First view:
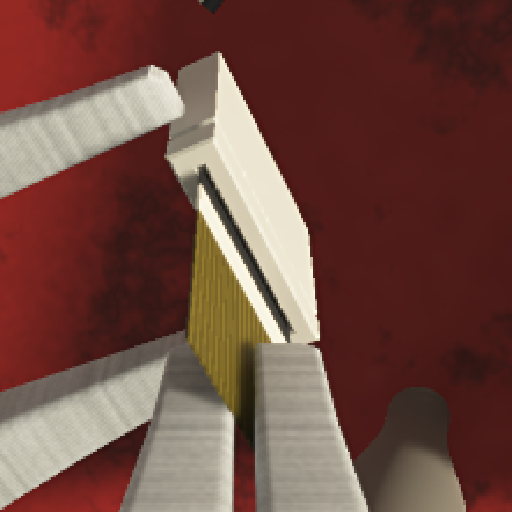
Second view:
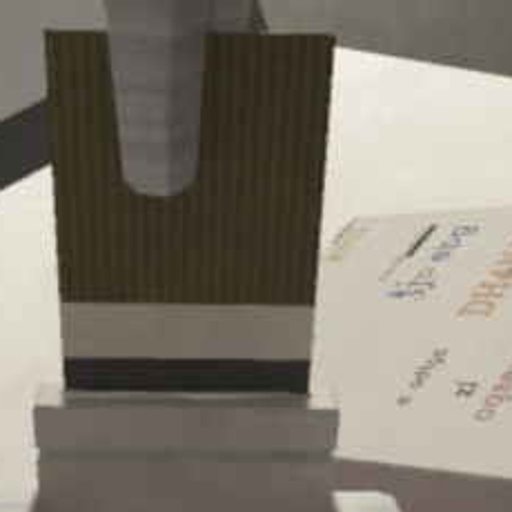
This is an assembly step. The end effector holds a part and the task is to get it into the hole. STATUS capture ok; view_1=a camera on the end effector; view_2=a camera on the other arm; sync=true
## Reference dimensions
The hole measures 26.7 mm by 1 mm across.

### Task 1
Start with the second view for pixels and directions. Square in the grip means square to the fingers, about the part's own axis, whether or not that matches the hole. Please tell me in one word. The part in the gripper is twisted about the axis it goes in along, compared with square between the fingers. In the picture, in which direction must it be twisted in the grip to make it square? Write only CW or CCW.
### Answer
CW
